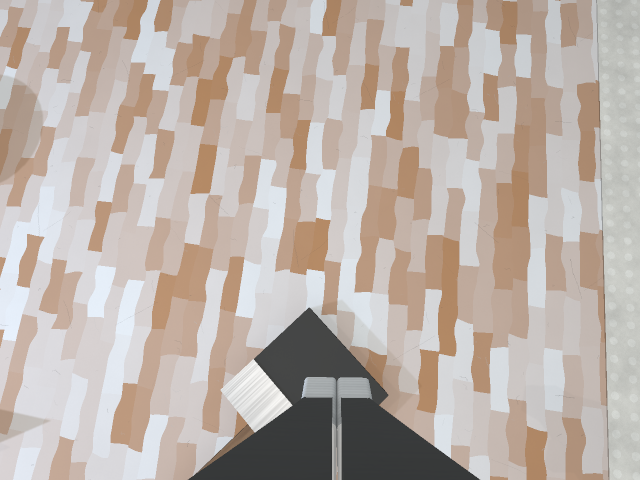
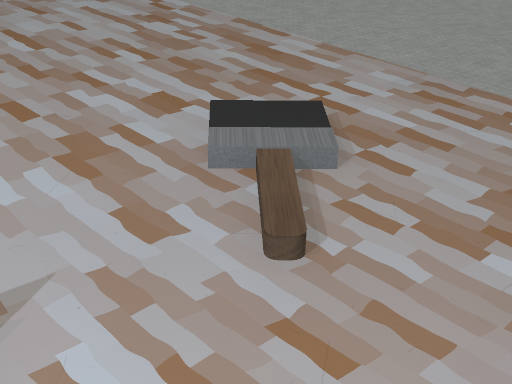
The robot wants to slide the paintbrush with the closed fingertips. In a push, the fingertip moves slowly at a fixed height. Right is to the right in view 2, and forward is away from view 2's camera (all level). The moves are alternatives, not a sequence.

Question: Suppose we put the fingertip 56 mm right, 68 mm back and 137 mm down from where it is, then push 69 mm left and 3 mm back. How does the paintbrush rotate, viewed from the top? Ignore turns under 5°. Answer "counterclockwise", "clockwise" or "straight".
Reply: clockwise

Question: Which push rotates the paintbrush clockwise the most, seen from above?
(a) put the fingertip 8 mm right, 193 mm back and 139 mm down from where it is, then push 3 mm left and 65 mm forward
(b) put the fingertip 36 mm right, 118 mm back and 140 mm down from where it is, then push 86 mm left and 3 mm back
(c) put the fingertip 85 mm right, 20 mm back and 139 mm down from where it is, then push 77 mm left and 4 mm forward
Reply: (b)

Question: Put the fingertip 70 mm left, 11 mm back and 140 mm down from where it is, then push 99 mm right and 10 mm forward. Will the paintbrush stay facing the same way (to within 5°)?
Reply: No.

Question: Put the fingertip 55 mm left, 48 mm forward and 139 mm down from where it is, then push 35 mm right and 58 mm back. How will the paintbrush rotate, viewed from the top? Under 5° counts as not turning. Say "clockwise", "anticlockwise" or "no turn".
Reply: no turn

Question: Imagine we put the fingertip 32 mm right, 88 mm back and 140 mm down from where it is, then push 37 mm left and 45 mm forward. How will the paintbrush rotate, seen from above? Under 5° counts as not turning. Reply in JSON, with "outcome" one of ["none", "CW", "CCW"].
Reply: {"outcome": "none"}

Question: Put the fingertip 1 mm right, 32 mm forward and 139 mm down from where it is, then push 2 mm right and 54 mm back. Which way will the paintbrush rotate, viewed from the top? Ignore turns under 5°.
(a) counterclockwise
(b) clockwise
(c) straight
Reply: c
